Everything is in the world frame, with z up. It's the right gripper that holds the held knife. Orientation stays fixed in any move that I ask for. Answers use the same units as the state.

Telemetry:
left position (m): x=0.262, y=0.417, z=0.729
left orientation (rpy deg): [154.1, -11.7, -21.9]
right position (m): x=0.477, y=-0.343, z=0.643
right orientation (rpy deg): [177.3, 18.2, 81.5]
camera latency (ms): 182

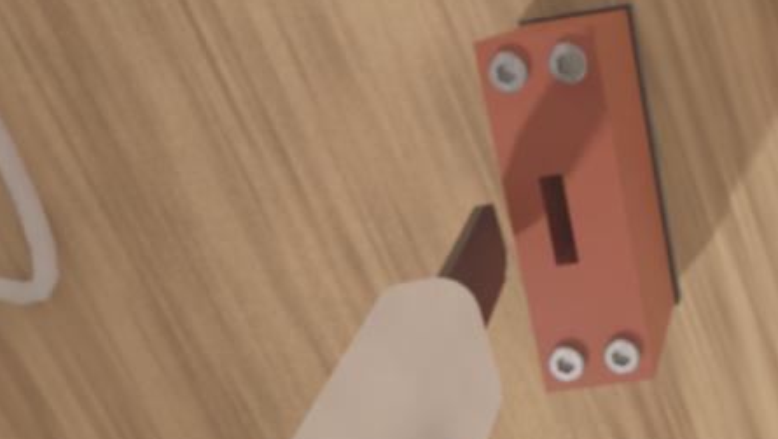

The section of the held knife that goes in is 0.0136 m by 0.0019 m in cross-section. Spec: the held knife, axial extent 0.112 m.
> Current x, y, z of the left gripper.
x=0.262, y=0.417, z=0.729
